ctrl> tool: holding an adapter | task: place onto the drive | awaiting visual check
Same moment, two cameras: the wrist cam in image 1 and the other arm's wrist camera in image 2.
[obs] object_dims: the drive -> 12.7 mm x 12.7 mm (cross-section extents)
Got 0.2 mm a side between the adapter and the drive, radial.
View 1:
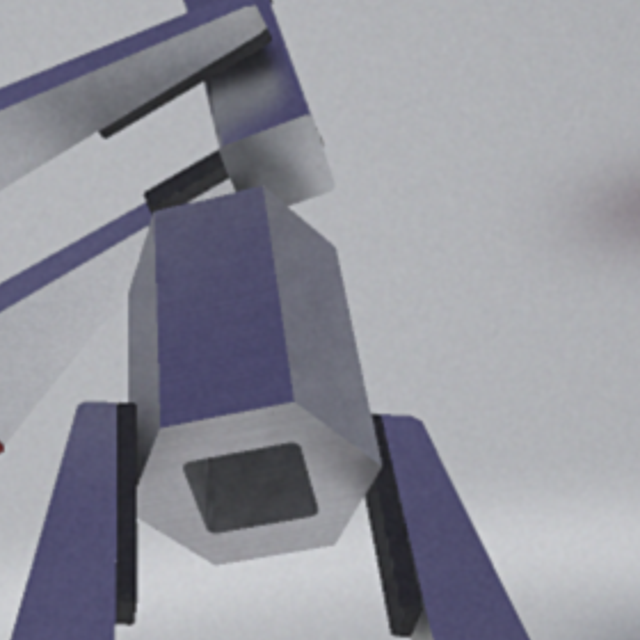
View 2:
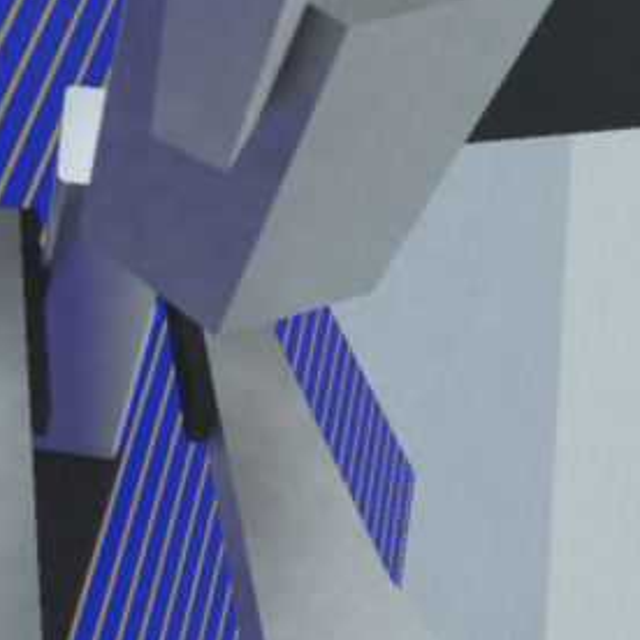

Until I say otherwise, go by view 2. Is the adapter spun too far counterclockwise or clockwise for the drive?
Clockwise
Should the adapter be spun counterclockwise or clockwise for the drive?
Counterclockwise
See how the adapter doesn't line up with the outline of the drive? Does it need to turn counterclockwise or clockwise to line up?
counterclockwise
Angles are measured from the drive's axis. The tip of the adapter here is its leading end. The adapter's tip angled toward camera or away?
away
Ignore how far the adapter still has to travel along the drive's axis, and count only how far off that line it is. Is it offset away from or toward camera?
Toward
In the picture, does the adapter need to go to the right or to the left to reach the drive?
It needs to go to the left.
